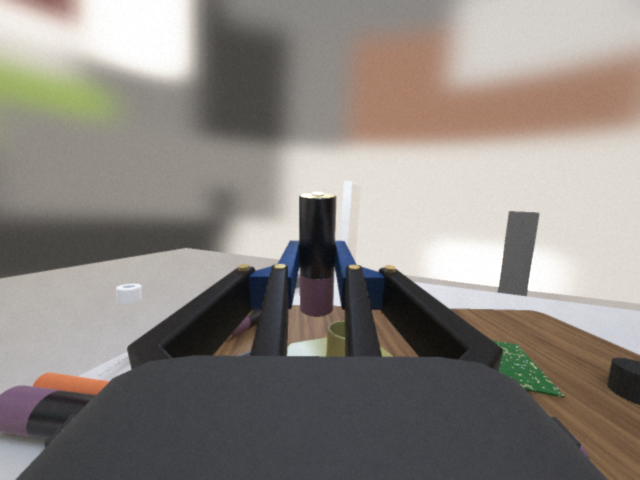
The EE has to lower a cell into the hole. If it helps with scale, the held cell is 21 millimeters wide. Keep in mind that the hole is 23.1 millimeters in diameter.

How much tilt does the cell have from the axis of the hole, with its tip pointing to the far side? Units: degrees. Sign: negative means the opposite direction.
9
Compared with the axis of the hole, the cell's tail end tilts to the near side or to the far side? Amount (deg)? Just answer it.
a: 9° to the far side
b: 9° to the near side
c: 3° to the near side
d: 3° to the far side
b
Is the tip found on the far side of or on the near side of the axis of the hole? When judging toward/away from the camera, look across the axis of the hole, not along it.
far side
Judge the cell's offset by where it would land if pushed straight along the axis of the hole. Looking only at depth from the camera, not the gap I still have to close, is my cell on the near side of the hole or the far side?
It's on the far side.
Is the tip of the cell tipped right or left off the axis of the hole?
right
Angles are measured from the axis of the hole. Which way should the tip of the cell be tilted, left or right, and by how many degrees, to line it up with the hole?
Left, 2 degrees
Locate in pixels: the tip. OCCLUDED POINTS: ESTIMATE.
(316, 308)
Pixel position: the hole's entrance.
(348, 329)
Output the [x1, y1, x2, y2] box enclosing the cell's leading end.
[299, 299, 333, 317]
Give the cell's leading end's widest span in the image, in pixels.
33 px
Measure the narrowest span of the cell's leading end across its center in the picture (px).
17 px
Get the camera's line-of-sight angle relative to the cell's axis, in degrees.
60°
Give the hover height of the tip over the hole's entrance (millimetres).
10.3 mm
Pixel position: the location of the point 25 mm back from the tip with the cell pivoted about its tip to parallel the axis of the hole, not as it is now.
(318, 269)
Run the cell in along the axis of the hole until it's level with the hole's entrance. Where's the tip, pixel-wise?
(315, 323)
